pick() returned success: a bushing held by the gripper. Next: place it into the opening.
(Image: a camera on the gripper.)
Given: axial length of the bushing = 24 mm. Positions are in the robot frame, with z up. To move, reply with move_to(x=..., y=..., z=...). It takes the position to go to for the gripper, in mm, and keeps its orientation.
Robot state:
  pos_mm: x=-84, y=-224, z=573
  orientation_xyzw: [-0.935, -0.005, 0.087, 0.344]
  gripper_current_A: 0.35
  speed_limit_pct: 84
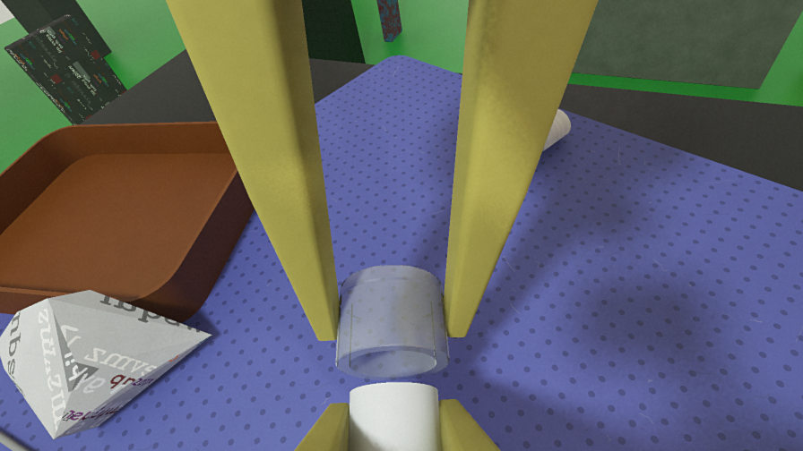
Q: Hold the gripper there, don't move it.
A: move_to(x=-84, y=-224, z=573)
